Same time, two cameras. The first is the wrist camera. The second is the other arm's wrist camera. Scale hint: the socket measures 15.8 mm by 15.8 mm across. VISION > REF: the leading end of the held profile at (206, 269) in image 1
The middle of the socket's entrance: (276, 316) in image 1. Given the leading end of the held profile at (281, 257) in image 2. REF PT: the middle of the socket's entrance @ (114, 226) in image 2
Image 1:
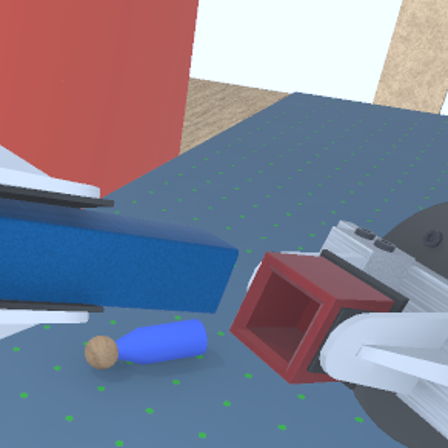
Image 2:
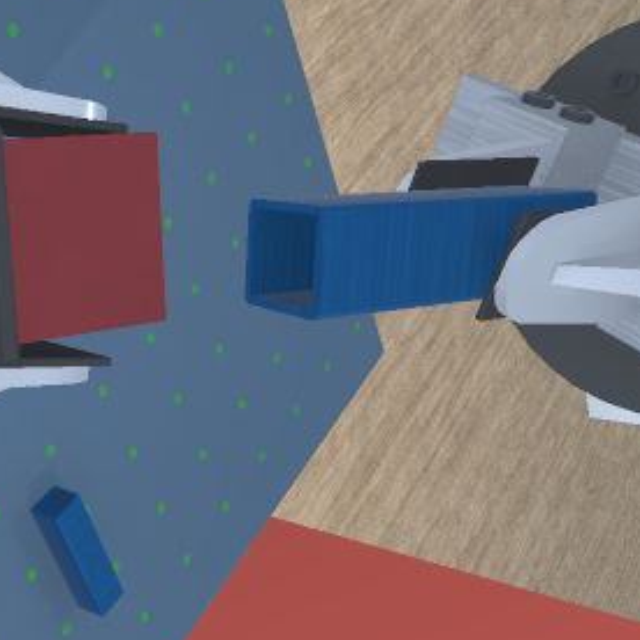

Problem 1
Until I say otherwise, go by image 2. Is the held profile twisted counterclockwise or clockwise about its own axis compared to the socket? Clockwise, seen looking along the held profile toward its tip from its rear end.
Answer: counterclockwise
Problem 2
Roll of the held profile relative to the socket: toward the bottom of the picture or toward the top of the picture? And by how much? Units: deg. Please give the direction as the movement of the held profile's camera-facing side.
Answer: down, 4.6°
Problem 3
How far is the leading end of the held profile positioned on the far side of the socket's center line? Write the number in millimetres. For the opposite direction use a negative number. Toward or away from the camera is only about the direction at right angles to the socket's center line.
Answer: -7.3
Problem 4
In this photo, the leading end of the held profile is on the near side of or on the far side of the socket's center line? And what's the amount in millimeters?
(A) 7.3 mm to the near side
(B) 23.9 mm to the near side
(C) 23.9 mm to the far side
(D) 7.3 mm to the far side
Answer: A
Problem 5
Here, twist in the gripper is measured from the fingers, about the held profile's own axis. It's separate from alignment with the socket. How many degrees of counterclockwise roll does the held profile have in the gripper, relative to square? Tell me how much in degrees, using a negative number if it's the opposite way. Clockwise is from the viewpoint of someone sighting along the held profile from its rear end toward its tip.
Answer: -19.3
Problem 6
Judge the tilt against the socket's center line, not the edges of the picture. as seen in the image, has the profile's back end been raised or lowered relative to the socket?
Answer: it's been lowered.
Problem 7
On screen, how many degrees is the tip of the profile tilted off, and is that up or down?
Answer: 2.2°, up
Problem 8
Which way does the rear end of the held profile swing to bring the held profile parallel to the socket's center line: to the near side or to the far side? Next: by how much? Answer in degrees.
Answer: far side, 1.0°
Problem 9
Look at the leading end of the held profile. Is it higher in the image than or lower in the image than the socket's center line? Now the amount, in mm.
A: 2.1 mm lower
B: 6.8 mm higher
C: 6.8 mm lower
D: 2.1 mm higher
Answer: C
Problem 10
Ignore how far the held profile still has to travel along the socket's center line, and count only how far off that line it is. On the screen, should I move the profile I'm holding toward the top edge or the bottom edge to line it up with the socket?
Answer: top
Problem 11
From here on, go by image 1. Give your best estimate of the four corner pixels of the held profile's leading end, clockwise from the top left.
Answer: (197, 225), (240, 250), (214, 315), (175, 286)
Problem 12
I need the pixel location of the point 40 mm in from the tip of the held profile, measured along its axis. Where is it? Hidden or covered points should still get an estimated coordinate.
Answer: (43, 251)
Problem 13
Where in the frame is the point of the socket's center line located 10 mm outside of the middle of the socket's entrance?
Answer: (245, 316)
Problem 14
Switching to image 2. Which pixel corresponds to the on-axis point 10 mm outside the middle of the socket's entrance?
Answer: (177, 219)
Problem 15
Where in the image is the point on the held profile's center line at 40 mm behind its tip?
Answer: (485, 240)
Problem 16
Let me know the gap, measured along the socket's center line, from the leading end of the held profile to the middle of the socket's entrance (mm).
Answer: 21.3 mm
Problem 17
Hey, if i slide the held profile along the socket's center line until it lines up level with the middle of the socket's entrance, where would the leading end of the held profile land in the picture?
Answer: (151, 275)
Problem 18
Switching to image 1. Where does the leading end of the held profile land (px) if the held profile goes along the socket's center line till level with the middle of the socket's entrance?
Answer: (273, 274)
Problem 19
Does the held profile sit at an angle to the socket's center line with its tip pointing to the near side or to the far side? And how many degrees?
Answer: near side, 1.3°
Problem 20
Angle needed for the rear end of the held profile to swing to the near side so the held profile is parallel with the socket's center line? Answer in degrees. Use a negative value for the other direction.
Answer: 1.3
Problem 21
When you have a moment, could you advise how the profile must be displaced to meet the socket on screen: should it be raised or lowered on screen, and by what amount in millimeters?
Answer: Lowered, 9.9 mm
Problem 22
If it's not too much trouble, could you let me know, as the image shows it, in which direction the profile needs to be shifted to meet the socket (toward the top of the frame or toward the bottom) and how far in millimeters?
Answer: Toward the bottom of the frame, 9.9 mm
